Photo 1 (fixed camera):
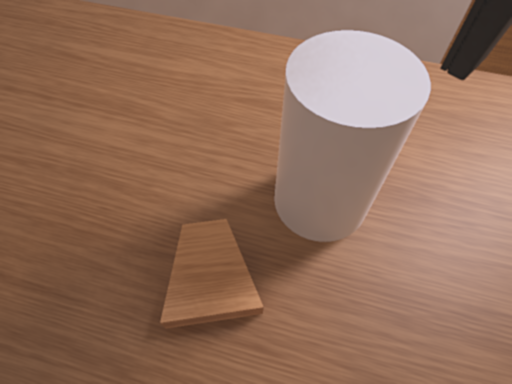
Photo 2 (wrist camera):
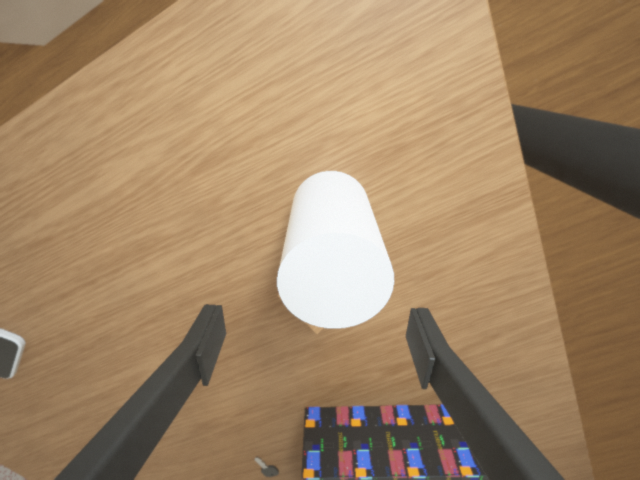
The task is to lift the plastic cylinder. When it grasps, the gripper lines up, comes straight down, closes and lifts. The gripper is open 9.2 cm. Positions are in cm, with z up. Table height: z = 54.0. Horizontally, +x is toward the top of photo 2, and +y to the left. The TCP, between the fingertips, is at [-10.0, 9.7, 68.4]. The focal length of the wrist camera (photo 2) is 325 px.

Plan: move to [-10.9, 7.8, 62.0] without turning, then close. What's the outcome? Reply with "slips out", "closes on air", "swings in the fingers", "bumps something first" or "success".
success

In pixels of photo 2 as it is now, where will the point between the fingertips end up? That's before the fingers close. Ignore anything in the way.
[344, 266]

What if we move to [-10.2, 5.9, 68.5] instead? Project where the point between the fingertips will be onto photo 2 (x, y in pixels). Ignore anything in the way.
[392, 324]

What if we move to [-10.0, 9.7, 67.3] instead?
[316, 306]

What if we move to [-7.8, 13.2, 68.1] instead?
[242, 280]

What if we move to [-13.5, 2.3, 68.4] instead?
[449, 369]

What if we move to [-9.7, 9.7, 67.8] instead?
[316, 308]

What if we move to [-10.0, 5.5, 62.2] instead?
[379, 256]

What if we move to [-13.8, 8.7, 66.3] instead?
[333, 344]

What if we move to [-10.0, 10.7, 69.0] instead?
[295, 329]
